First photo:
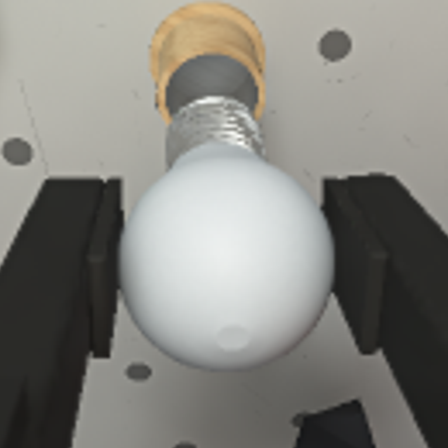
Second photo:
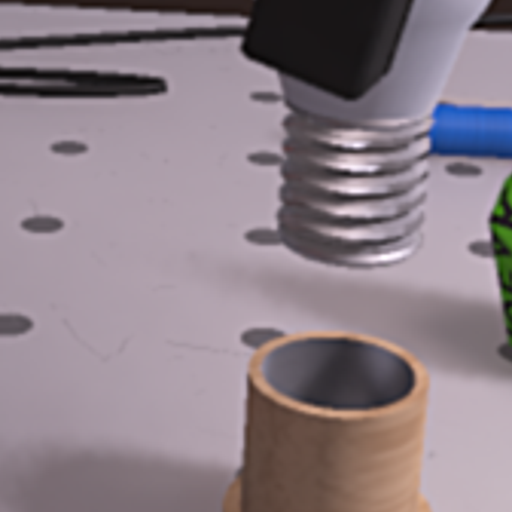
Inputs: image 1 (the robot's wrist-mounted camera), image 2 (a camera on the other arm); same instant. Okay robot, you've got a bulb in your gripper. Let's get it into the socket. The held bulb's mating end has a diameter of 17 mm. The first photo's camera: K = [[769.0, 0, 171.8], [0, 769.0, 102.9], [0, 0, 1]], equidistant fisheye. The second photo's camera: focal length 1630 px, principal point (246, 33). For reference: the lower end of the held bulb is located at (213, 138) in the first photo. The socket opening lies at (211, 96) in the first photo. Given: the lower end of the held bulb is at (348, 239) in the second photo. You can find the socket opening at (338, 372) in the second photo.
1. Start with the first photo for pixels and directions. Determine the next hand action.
It's lined up and straight, so slide it straight in.
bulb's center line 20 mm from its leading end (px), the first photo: (220, 201)
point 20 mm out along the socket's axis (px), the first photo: (217, 147)
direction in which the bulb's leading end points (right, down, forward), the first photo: [0.00, -0.44, 0.90]
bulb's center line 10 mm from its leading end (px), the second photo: (354, 156)
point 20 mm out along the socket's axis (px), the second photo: (351, 210)
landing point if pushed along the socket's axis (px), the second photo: (338, 370)
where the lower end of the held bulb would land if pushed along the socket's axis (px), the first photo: (209, 97)
